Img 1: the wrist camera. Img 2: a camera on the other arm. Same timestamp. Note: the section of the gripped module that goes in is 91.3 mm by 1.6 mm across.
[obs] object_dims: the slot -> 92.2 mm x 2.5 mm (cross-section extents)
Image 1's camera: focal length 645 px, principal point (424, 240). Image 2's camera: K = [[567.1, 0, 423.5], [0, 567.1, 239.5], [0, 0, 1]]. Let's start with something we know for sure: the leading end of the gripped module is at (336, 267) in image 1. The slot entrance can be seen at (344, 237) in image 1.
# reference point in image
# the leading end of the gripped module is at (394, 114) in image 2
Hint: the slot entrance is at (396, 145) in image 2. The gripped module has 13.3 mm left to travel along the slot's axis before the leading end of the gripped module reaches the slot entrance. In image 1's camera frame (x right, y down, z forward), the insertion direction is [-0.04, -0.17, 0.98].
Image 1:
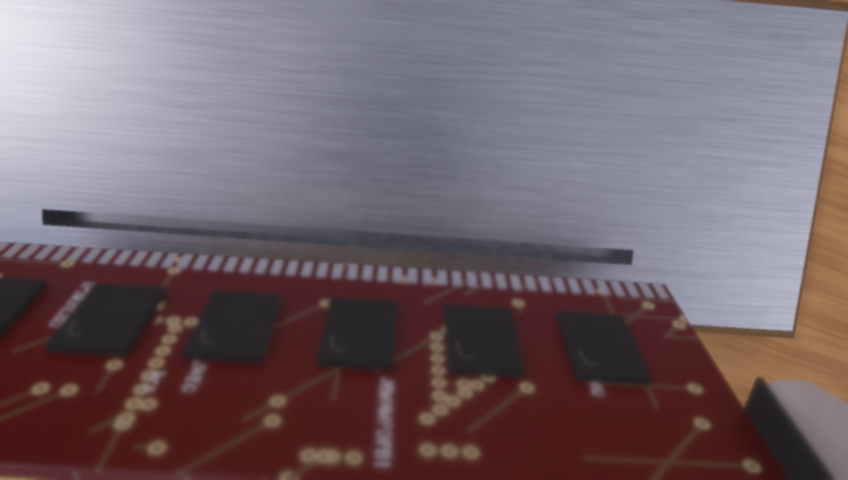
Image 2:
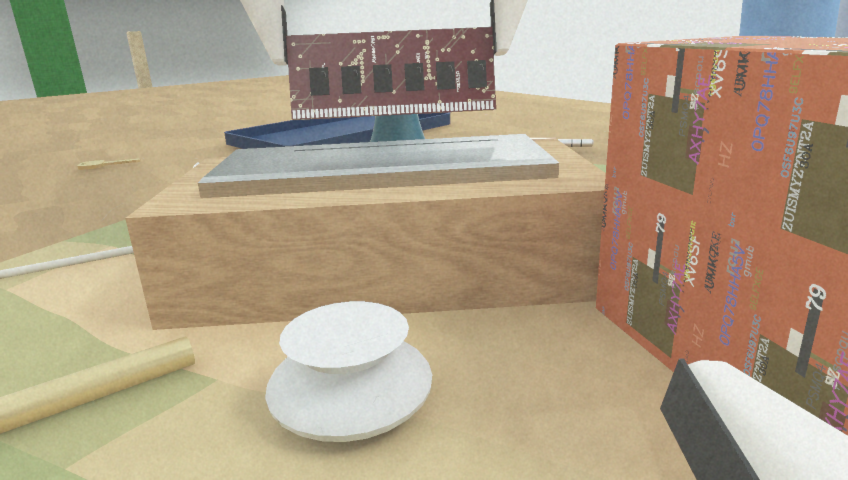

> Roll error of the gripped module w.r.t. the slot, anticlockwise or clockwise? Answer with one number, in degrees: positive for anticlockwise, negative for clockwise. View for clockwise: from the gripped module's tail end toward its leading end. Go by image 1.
0
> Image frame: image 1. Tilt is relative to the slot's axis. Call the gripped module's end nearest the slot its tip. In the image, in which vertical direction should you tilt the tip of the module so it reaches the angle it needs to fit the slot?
Down
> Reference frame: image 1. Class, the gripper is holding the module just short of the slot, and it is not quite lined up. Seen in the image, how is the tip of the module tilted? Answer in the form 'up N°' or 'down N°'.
up 19°
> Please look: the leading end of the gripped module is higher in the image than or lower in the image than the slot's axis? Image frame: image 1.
Lower
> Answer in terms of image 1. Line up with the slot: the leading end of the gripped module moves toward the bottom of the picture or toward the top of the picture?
Up
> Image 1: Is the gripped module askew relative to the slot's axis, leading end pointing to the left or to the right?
Right
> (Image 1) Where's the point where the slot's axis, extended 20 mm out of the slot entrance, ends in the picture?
(331, 264)
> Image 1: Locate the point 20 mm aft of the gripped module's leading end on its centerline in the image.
(317, 361)
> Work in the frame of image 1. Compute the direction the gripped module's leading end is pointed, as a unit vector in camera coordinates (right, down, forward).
[-0.01, -0.48, 0.88]
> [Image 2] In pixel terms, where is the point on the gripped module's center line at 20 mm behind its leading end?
(392, 69)
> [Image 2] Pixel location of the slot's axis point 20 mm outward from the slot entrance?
(394, 100)
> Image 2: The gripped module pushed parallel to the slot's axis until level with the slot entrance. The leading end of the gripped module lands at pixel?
(396, 144)
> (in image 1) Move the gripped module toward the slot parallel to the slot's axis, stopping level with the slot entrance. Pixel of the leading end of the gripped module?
(344, 249)
